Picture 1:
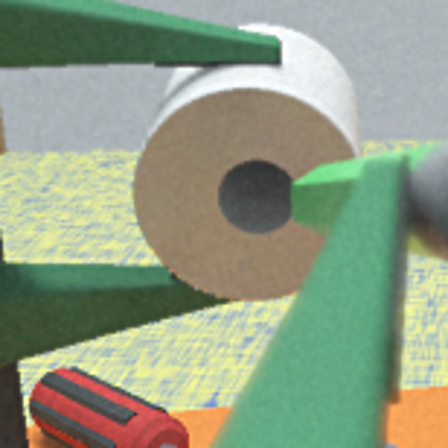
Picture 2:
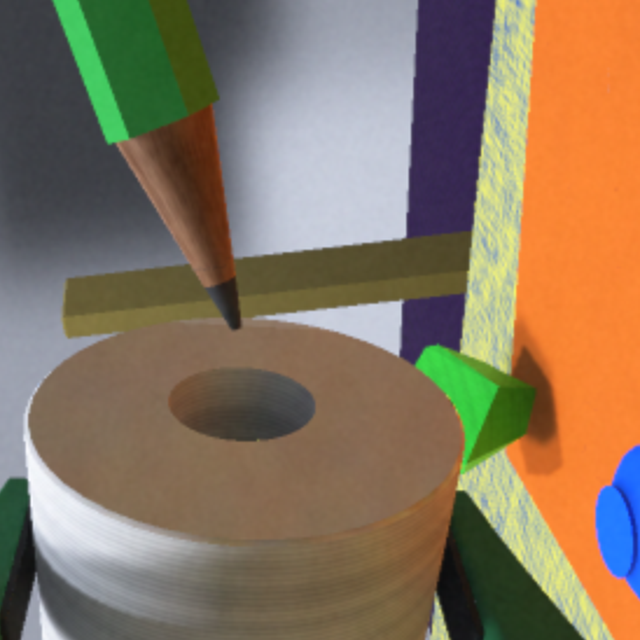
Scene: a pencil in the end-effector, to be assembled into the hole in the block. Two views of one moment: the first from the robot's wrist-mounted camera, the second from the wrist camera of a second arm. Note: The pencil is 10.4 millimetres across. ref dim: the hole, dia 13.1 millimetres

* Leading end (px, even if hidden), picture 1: (304, 201)
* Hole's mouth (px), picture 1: (257, 197)
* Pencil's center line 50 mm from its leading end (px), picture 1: (357, 201)
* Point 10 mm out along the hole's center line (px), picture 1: (254, 220)
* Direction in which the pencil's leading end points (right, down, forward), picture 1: [-0.22, 0.00, 0.97]
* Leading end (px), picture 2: (236, 328)
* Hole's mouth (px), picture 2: (241, 402)
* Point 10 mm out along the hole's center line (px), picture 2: (247, 297)
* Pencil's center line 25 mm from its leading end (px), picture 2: (139, 56)
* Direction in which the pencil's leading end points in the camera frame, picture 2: [0.35, 0.85, 0.38]
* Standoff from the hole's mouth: 3 mm
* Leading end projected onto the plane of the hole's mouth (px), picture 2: (235, 361)
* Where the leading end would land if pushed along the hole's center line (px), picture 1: (305, 193)

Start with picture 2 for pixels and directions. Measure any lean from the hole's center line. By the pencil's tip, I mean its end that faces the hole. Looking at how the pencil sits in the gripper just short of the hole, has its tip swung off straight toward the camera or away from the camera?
Its tip has swung 8.7° toward the camera.

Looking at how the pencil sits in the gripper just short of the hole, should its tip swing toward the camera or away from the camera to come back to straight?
Its tip should swing 8.7° away from the camera.

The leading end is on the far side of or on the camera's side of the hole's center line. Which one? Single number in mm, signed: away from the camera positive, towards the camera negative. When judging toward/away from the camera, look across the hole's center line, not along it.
8

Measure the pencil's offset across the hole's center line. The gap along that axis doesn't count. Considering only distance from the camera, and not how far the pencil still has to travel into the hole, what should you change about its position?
Move it closer to the camera

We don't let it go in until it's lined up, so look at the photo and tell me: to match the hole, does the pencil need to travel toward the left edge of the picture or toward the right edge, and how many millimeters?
Toward the right edge, 1 mm

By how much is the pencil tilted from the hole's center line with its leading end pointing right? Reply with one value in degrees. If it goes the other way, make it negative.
21.8

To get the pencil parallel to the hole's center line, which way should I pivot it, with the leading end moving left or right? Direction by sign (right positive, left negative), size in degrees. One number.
-21.8
